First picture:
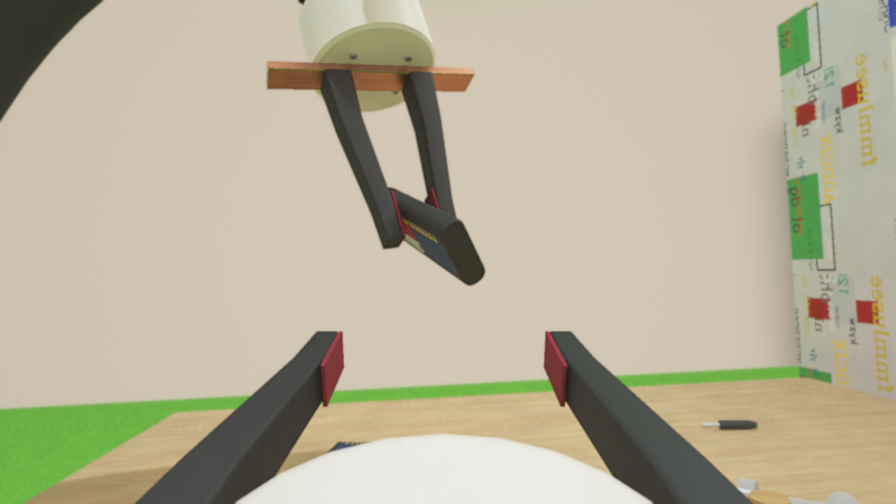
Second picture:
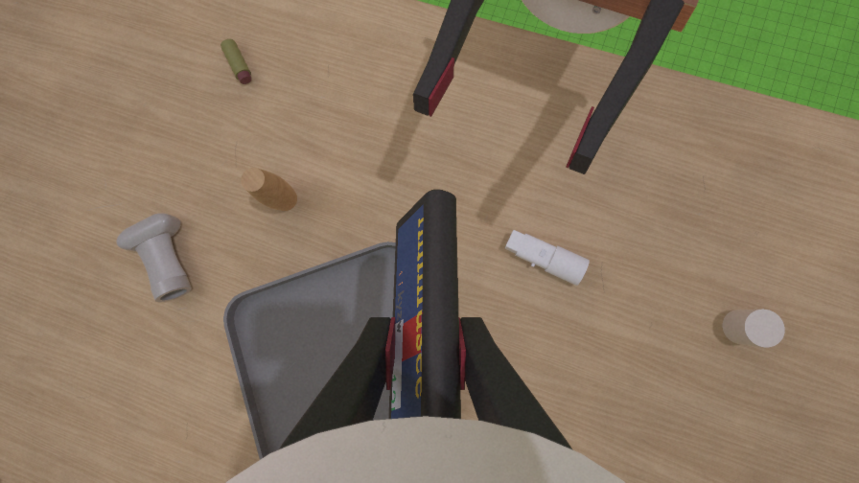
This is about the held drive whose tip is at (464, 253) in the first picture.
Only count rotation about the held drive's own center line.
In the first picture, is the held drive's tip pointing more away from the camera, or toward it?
Toward

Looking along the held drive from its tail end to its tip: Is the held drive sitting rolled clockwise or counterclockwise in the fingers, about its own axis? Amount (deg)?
28° clockwise

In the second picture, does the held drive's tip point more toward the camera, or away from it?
Away
